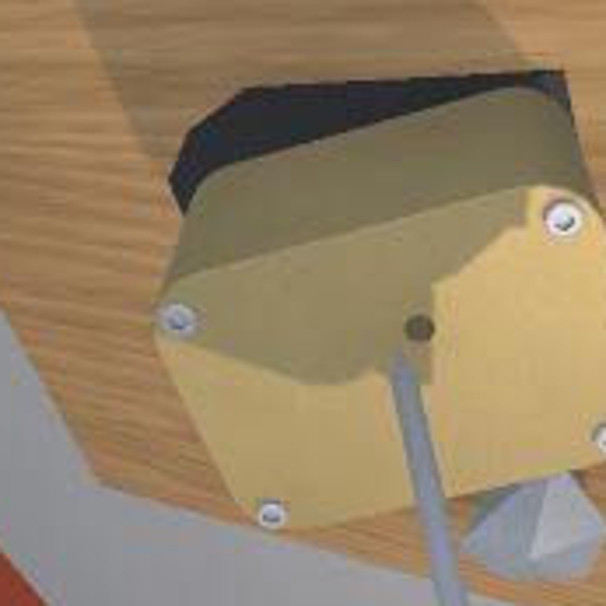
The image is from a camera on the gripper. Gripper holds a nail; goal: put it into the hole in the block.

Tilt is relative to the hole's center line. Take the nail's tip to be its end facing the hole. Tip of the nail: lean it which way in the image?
Right
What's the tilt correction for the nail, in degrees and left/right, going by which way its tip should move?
9.1° right
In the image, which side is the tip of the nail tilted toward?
Left
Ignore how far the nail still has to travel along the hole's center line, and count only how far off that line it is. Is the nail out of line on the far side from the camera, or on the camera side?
On the far side from the camera, 1.7 mm.
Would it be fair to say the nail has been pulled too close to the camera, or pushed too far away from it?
pushed
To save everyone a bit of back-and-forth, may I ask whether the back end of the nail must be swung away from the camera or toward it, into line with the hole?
Toward
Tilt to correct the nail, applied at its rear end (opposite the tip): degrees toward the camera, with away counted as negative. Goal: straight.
16.6°
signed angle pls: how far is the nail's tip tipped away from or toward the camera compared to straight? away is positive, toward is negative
-16.6°
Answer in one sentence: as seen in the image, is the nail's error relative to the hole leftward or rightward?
Its error is leftward.
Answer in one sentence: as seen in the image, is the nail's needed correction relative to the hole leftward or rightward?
Its needed correction is rightward.
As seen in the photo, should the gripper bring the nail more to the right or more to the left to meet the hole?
It should bring it more to the right.
